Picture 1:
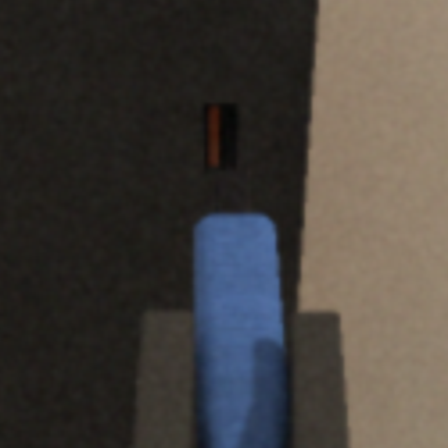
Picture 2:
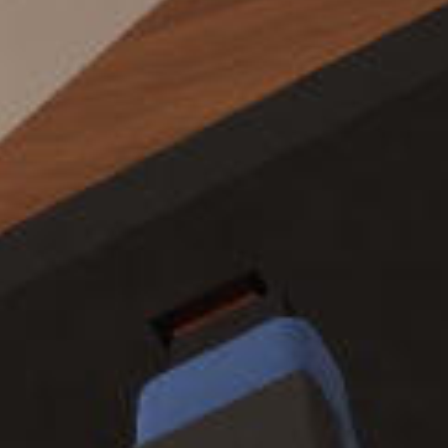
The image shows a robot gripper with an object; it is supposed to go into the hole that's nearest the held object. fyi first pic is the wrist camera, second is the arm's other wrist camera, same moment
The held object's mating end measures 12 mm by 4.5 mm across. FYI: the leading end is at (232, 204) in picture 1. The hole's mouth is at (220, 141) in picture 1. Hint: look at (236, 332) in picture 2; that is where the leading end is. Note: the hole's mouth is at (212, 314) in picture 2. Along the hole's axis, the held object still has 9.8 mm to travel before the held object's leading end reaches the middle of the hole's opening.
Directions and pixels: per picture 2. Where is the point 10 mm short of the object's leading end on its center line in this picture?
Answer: (239, 381)
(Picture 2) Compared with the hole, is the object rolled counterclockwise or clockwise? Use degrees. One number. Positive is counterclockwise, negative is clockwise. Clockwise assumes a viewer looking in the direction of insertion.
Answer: 1
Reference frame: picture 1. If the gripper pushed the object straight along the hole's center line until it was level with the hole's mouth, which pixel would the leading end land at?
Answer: (233, 159)
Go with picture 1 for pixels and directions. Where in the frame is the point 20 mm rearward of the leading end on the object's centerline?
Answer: (236, 305)
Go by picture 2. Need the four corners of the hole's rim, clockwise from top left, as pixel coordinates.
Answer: (147, 321), (255, 268), (277, 307), (170, 358)
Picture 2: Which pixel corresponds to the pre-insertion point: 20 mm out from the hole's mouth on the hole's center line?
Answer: (218, 415)
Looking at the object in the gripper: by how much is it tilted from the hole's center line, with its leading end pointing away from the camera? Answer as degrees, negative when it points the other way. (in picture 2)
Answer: 2
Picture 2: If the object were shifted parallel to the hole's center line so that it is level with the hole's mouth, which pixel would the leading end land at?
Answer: (232, 287)
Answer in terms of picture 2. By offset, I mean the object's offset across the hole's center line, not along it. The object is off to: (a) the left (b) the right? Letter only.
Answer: b
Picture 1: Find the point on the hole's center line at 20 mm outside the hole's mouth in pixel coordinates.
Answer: (218, 234)
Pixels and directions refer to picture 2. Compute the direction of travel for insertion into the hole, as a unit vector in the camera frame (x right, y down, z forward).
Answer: [0.01, -0.42, 0.91]
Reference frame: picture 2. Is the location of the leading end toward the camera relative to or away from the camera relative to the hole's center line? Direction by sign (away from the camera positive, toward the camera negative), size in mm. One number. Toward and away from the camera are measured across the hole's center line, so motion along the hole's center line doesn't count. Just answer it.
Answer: -2.9
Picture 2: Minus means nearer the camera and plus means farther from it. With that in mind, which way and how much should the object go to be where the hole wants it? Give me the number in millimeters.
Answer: +2.9 mm
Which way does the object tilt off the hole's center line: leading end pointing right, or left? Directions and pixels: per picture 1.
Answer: Left
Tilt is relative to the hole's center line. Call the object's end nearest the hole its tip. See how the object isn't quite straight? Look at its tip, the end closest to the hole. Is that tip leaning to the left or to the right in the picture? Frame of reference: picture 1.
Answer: Left
